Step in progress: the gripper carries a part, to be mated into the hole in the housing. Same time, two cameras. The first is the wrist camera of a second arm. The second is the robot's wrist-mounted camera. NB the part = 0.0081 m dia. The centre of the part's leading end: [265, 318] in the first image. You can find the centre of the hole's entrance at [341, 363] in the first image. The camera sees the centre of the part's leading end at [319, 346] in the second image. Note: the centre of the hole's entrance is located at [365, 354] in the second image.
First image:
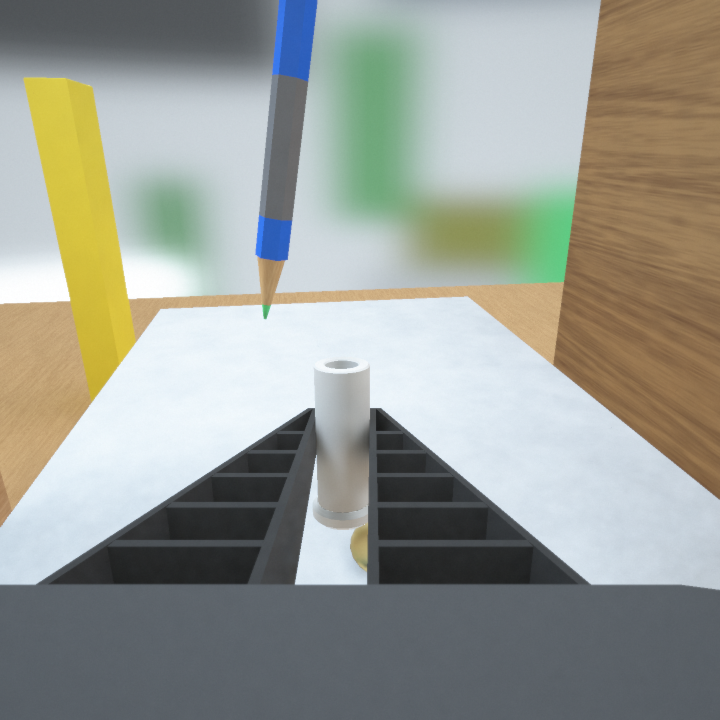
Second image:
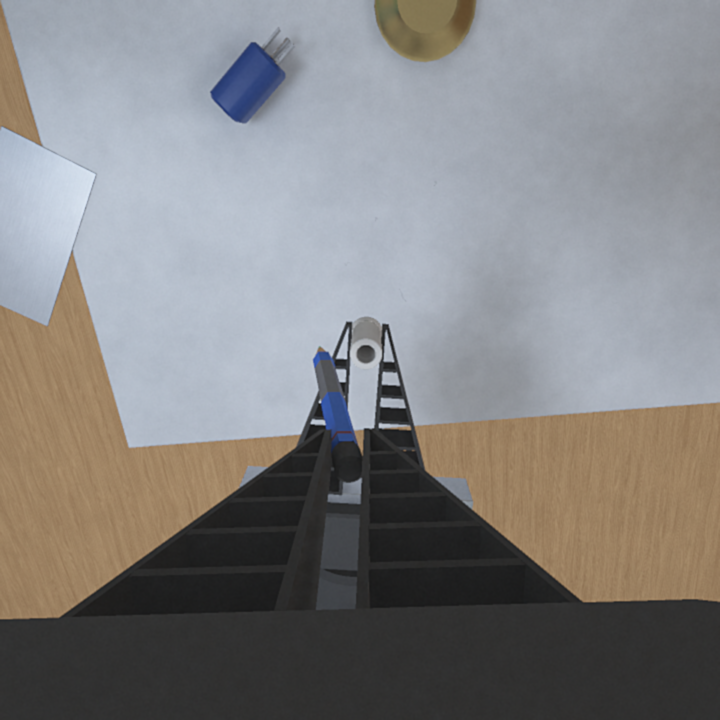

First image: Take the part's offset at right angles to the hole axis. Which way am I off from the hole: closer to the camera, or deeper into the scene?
Deeper into the scene.
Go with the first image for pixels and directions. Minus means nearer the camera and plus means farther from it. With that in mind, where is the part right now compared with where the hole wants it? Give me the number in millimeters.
+7 mm
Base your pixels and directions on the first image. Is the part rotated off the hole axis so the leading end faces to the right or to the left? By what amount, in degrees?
9° left
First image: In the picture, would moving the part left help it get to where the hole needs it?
No
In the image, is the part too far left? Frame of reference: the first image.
Yes
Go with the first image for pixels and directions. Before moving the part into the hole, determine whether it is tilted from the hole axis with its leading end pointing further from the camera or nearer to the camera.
further
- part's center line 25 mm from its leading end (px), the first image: [275, 220]
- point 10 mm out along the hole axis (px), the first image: [341, 325]
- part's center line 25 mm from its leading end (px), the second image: [324, 367]
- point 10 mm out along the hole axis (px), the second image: [365, 360]
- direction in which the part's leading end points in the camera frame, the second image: [-0.17, -0.36, 0.92]
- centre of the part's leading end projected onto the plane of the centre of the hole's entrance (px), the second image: [321, 340]
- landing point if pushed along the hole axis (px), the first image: [267, 358]
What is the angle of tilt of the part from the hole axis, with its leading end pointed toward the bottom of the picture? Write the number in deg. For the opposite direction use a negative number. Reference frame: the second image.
-5
